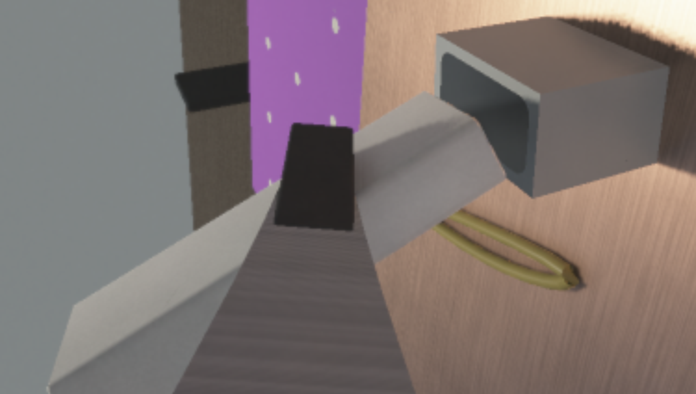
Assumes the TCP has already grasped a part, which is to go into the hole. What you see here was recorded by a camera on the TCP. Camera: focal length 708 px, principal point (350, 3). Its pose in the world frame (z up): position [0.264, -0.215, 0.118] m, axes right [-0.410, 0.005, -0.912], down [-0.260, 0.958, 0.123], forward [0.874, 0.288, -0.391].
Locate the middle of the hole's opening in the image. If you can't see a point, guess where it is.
(479, 109)
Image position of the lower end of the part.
(463, 130)
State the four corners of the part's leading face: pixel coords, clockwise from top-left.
(425, 90), (477, 119), (508, 178), (451, 139)
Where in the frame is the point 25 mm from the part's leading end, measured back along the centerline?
(359, 196)
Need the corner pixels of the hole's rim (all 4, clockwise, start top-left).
(441, 48), (530, 101), (524, 180), (439, 114)
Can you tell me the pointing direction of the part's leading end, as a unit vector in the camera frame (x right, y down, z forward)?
[0.85, -0.49, 0.16]
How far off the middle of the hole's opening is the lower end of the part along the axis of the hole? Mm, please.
9.8 mm
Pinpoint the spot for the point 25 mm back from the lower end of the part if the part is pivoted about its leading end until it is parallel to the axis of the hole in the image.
(351, 155)
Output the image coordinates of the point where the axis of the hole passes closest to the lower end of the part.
(441, 117)
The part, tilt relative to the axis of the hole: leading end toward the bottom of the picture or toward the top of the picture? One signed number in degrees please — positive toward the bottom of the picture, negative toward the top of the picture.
-19
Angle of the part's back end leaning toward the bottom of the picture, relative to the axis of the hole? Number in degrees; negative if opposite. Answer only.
19
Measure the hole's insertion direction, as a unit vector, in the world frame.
[0.00, 0.00, -1.00]
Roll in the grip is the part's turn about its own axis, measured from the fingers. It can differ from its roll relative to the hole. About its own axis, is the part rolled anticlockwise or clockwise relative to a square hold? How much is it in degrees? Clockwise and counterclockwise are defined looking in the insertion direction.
14° anticlockwise
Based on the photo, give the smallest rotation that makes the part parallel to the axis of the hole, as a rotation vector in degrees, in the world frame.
[25, -5, 0]
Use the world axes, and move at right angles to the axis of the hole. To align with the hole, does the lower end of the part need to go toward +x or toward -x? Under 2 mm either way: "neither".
+x
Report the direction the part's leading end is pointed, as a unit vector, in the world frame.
[-0.08, -0.42, -0.90]
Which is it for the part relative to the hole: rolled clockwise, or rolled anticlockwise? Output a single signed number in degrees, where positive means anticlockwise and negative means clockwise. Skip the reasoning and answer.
15
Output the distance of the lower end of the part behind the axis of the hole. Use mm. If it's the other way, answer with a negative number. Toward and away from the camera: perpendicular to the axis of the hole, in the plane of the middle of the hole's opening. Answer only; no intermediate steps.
-7.6
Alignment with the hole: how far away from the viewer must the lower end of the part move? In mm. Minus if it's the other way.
7.6
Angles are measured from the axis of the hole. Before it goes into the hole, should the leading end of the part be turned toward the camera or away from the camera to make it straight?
away
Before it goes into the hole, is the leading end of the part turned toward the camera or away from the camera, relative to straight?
toward
